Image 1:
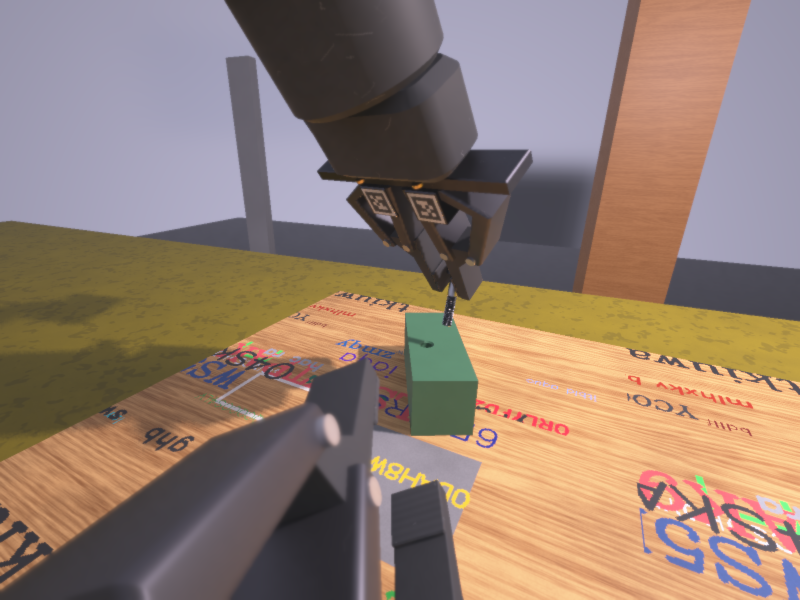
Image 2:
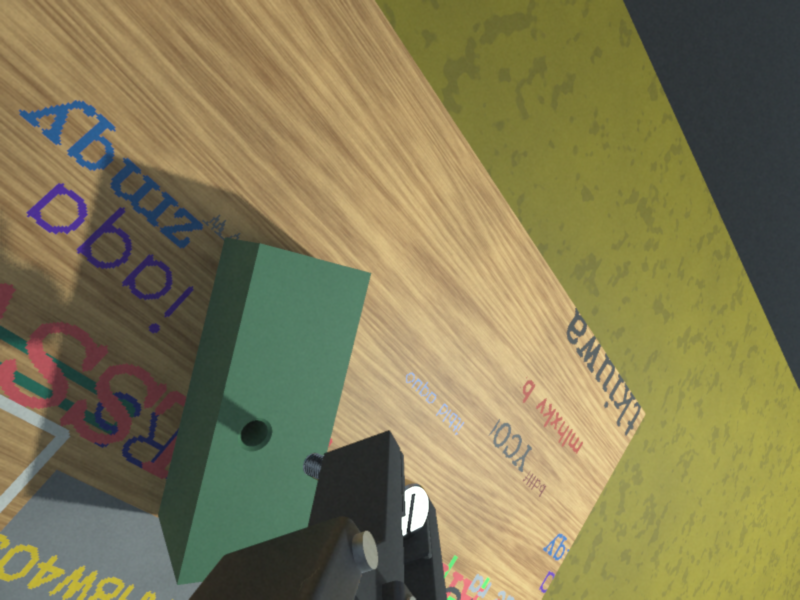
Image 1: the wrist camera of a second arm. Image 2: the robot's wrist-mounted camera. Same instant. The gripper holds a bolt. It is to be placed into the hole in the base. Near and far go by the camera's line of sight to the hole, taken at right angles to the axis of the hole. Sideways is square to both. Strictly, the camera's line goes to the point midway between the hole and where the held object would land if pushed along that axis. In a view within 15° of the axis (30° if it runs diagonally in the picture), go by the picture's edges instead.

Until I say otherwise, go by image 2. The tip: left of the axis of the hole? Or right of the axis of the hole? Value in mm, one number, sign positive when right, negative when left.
5.8

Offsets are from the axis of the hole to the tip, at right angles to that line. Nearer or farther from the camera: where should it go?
nearer

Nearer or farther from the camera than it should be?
farther
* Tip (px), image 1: (446, 325)
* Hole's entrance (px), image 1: (426, 344)
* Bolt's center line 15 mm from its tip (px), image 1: (451, 300)
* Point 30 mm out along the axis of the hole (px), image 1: (428, 298)
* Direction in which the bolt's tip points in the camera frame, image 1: [-0.15, 0.97, 0.21]
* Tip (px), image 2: (312, 463)
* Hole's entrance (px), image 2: (255, 434)
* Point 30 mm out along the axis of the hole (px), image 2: (297, 486)
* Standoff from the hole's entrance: 13.9 mm
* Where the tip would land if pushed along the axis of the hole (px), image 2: (292, 442)
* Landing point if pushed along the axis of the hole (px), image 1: (445, 345)

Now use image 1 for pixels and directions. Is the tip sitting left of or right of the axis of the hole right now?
Right
